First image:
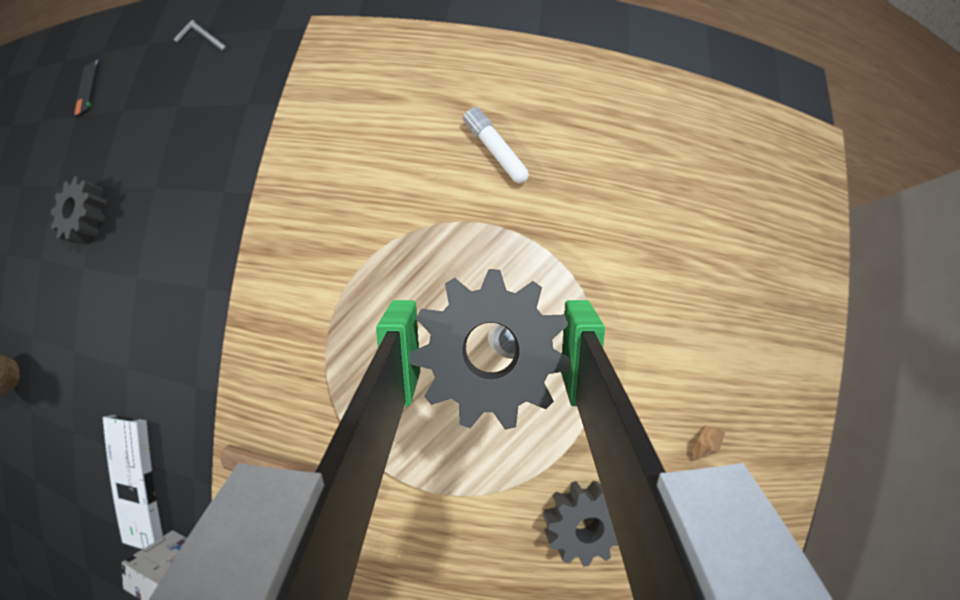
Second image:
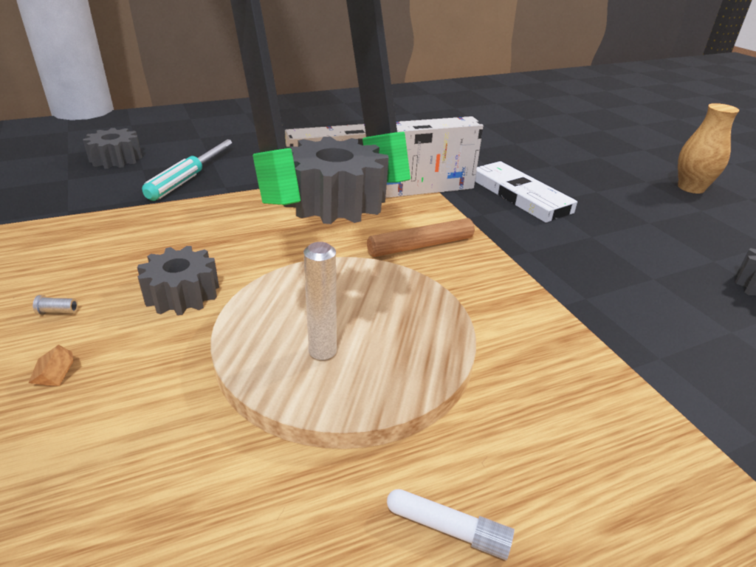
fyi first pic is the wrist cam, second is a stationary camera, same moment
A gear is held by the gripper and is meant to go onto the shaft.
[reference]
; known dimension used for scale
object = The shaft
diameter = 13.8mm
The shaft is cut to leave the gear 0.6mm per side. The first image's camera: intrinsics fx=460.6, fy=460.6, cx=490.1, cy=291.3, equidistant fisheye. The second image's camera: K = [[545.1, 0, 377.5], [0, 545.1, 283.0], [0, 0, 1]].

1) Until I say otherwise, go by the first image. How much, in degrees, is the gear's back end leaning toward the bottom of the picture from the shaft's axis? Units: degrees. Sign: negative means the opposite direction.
1
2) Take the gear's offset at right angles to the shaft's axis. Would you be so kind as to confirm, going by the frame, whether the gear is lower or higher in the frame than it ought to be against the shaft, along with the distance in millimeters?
Lower, 2 mm
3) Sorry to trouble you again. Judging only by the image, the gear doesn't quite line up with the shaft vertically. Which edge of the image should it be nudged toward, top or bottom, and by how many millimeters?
Top, 2 mm
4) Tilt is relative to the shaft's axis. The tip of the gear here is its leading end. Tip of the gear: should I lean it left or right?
Left.
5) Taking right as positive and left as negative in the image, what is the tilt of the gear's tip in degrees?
2°
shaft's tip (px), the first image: x=512, y=339
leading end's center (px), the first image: x=490, y=347
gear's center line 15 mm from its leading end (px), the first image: x=490, y=349
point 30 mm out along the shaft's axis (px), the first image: x=521, y=341
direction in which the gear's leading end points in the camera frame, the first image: [0.00, 0.08, 1.00]
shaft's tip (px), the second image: x=319, y=247
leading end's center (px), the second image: x=334, y=200
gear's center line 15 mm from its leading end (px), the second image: x=334, y=165
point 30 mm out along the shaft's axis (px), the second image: x=317, y=182
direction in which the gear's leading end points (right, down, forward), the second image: [-0.06, 0.83, 0.56]
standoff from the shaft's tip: 20 mm
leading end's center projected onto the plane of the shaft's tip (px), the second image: x=334, y=240
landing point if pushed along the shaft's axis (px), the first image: x=488, y=345
